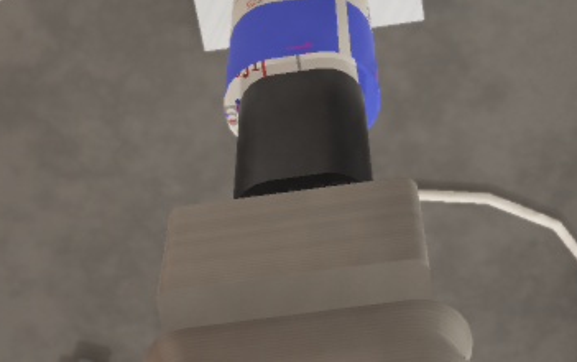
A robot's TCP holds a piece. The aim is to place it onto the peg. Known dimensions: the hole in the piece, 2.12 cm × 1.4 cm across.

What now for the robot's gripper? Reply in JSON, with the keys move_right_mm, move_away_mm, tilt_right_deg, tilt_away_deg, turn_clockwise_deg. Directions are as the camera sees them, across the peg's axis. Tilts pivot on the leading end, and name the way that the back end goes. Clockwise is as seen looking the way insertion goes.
{"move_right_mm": -0.1, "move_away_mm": -0.2, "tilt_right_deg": 0, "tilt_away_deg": 0, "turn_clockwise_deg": 0}
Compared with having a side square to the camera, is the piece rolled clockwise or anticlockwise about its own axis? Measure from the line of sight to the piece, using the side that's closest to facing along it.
Anticlockwise
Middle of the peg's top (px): (303, 214)
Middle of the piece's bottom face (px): (305, 268)
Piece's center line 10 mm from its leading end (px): (306, 323)
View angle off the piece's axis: 39°
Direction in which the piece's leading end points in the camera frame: [0.00, -0.37, 0.93]
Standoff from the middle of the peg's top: 11 mm
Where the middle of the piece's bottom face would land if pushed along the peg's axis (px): (304, 216)
